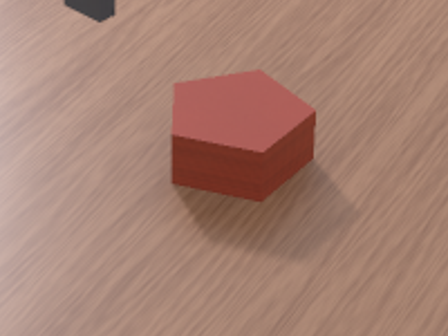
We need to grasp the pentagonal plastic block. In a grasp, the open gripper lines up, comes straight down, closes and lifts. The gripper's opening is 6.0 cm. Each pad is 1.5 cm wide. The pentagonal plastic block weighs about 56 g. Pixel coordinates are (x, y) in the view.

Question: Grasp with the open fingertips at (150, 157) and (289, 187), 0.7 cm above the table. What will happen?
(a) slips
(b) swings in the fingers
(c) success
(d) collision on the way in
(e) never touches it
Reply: c
